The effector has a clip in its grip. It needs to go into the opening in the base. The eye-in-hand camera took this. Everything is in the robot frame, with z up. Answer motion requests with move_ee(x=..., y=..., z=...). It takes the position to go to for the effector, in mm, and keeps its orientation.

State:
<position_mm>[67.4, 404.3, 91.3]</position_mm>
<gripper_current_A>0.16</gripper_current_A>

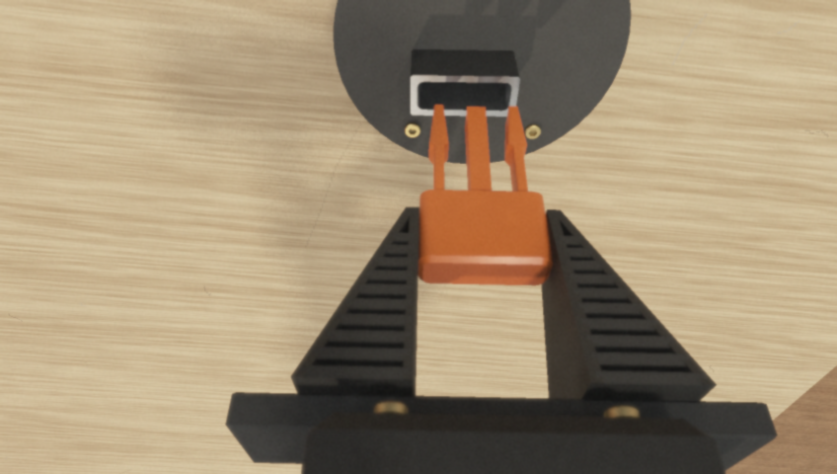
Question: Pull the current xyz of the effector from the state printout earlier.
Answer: [67.4, 404.3, 91.3]
